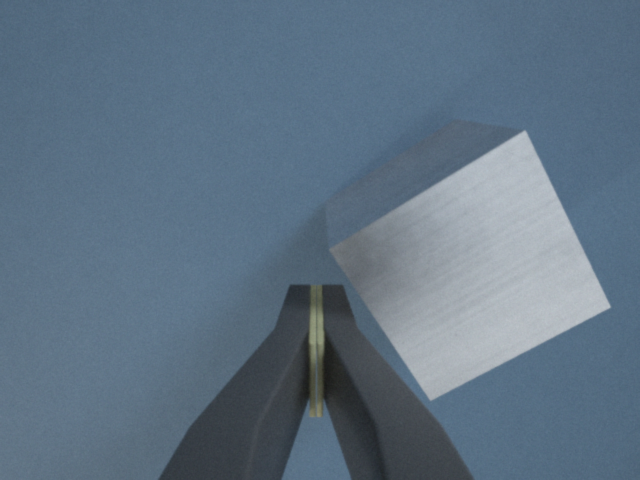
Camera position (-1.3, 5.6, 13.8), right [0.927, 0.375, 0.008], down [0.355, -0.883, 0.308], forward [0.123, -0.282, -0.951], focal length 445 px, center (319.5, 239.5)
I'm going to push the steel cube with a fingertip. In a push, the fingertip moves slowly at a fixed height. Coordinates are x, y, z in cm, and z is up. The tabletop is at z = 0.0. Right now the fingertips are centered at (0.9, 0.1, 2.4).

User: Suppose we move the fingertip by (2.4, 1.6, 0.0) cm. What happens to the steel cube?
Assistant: It slides, and turns counterclockwise by about 15° (seen from above).

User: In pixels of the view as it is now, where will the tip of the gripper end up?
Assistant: (418, 295)
